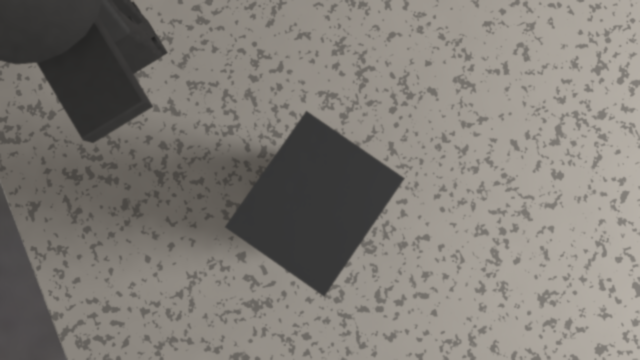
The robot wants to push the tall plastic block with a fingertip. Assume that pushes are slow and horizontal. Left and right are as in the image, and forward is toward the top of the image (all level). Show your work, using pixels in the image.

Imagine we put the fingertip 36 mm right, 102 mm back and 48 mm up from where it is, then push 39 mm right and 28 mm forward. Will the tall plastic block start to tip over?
Center of mass: (316, 202)
Path: (180, 304) to (301, 217)
The push is 89 mm up, and the edge of the base is 22 mm past the center of mass.
Tipping takes table friction over about 0.2, and most tables have more.
Answer: Yes.
